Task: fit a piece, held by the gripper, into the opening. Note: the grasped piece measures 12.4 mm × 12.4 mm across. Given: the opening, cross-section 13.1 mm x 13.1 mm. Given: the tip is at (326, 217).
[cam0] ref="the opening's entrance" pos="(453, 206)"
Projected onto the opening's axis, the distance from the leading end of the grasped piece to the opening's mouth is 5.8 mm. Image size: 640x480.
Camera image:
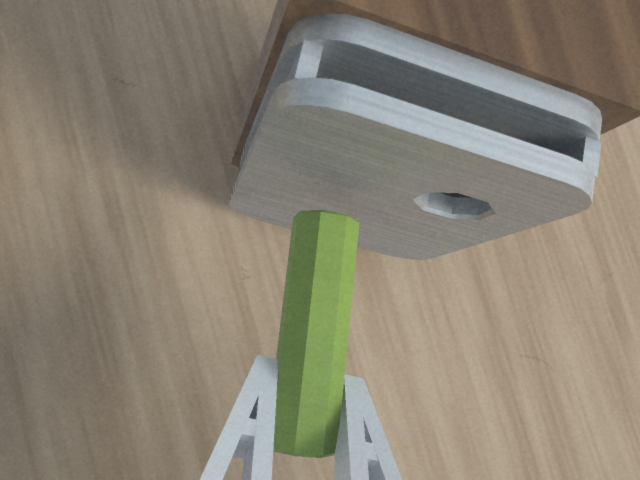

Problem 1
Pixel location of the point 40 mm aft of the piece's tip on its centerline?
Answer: (303, 425)

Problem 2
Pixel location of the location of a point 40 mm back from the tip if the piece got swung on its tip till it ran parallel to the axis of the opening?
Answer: (280, 422)

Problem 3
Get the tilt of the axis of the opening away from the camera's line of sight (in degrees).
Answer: 72°

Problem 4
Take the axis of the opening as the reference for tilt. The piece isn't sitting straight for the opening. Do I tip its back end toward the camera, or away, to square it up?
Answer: Toward

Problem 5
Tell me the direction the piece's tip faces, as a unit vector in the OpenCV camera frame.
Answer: [0.11, -0.98, 0.19]

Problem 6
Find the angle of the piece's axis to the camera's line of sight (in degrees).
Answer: 77°

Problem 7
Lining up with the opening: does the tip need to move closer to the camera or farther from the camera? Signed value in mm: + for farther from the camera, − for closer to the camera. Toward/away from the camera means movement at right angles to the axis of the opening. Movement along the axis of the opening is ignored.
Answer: -4.1

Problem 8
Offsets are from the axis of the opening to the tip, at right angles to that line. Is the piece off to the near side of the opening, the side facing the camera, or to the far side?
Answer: far

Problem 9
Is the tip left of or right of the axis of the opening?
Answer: left

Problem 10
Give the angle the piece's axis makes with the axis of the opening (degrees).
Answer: 6°
